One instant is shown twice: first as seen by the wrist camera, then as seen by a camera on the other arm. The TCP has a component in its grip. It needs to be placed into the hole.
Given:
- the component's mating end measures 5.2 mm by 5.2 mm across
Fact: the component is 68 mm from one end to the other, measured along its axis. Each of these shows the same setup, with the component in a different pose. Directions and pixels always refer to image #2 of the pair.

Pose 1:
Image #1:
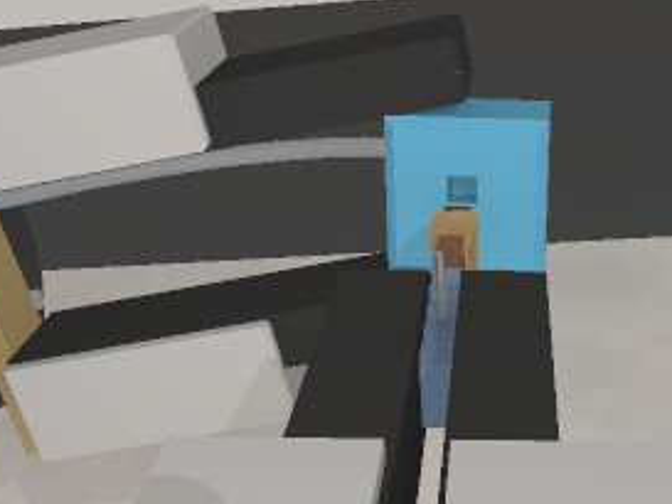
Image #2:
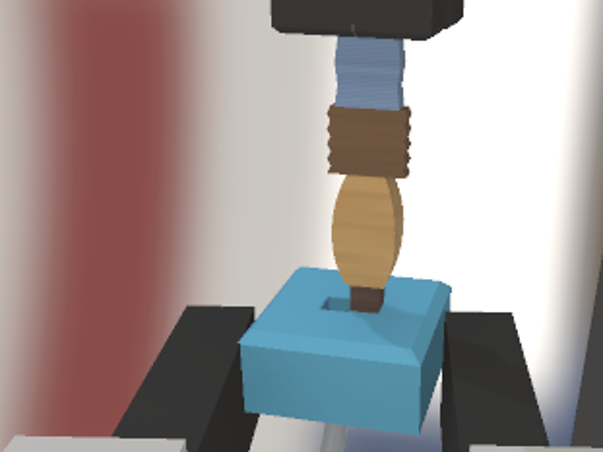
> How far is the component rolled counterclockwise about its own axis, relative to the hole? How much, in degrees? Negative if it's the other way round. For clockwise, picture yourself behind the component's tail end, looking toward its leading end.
2

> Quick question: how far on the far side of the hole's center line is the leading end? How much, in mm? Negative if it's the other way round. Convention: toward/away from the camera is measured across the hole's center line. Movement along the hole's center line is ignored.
-2.2

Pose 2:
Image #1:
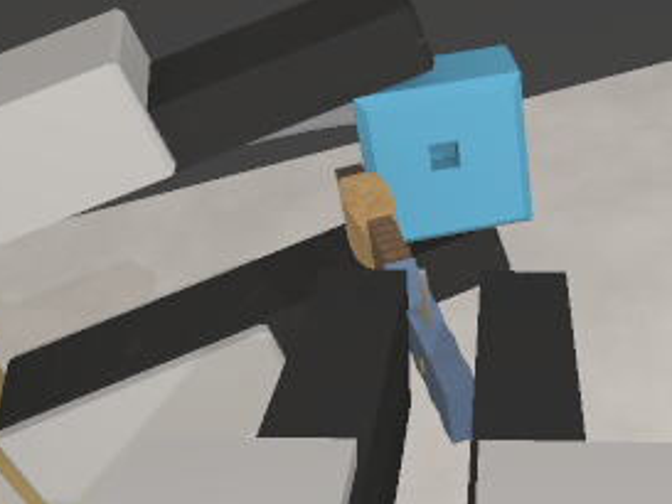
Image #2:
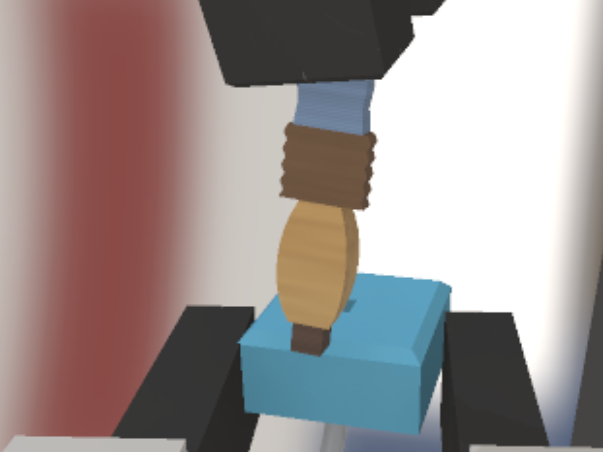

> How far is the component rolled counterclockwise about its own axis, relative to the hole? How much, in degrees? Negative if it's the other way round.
0

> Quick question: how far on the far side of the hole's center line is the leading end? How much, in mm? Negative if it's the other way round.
-17.6

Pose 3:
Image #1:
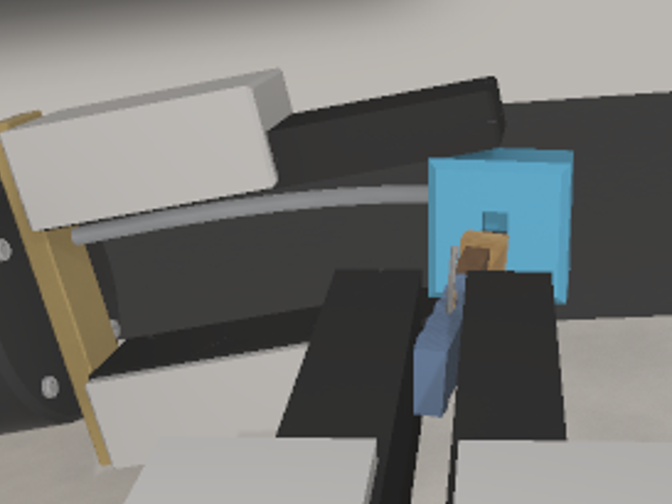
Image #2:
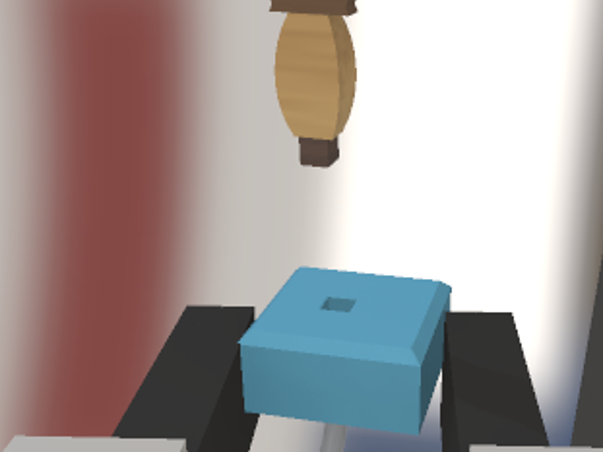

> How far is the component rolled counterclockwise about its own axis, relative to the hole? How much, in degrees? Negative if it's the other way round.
-4

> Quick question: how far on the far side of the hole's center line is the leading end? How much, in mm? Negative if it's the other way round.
3.4

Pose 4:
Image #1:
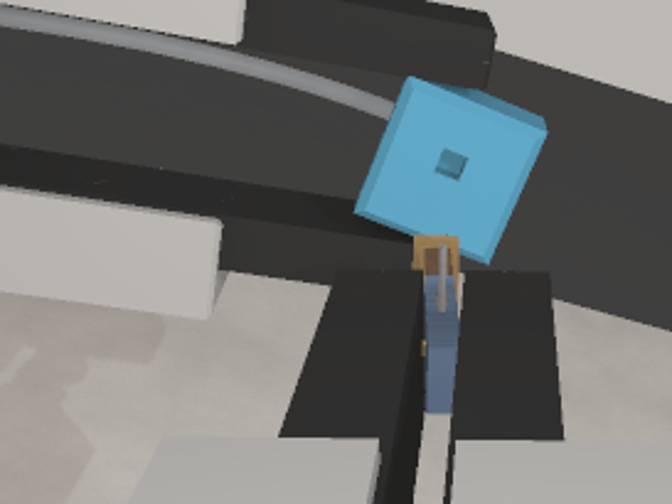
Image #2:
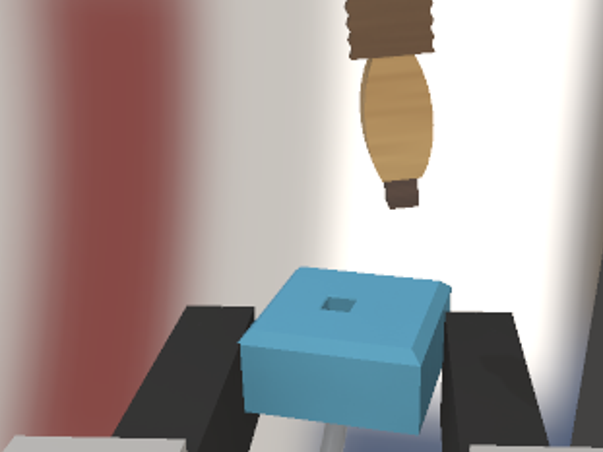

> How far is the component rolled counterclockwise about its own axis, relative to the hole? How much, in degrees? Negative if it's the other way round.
21

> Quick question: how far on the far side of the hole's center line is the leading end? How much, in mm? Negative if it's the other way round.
-1.6
